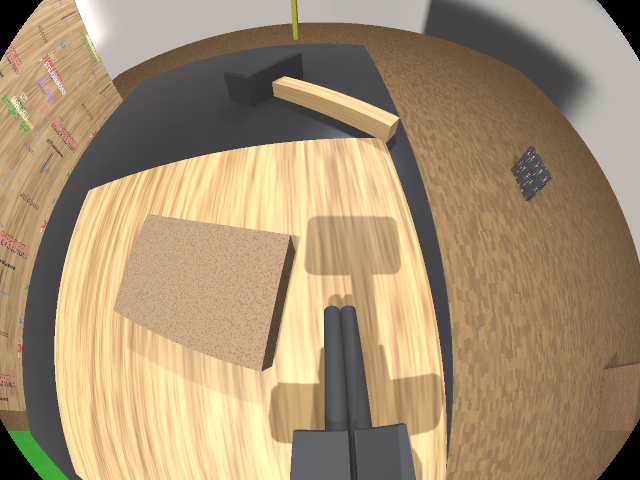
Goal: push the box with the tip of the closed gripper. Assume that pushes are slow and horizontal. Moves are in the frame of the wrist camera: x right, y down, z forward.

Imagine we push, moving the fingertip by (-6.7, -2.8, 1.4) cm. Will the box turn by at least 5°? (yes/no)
yes

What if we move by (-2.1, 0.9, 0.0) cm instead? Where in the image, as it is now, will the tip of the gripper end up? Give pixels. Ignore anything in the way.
(303, 327)

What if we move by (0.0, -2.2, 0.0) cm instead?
(340, 275)

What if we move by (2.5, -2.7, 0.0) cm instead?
(383, 265)
